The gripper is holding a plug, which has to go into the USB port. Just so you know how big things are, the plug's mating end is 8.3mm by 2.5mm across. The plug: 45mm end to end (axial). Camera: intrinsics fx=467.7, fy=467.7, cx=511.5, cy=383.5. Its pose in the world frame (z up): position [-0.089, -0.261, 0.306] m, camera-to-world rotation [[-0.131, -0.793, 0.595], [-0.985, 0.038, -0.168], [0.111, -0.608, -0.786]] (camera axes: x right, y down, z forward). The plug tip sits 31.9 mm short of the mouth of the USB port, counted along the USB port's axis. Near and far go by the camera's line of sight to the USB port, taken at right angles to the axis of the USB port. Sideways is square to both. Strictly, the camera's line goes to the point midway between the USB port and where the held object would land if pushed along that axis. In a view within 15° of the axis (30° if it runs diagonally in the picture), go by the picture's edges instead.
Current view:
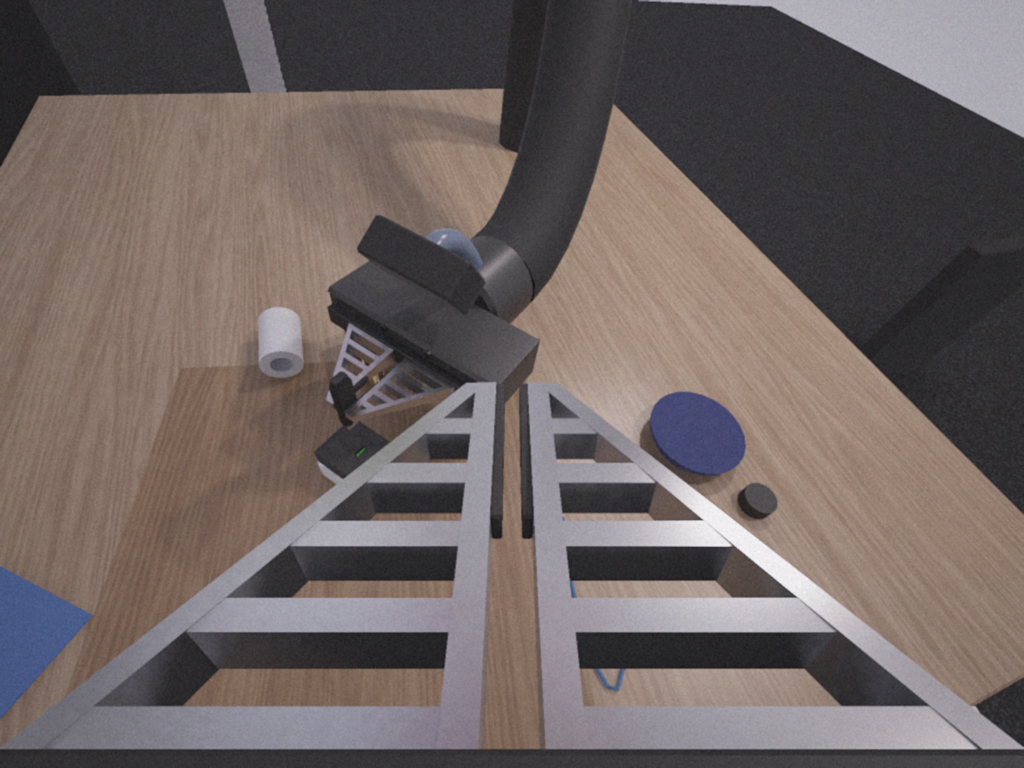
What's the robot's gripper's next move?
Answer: It's lined up and straight, so slide it straight in.
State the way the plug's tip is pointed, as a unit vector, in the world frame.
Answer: [0.01, -0.01, -1.00]
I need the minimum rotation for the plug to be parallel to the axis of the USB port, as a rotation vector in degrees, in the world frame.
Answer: [1, 0, 0]
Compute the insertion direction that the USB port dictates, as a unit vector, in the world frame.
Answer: [0.00, 0.00, -1.00]
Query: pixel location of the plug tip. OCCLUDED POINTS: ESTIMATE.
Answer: (353, 424)
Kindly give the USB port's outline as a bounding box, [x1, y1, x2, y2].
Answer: [354, 446, 366, 456]
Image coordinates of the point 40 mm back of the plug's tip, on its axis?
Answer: (340, 384)
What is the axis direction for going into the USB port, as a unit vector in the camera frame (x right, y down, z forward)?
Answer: [-0.11, 0.61, 0.79]
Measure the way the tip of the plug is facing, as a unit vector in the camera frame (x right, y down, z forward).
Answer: [-0.10, 0.60, 0.79]
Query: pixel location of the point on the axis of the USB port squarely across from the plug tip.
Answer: (352, 424)
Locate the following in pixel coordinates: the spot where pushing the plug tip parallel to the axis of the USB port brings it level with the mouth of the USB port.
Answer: (360, 451)
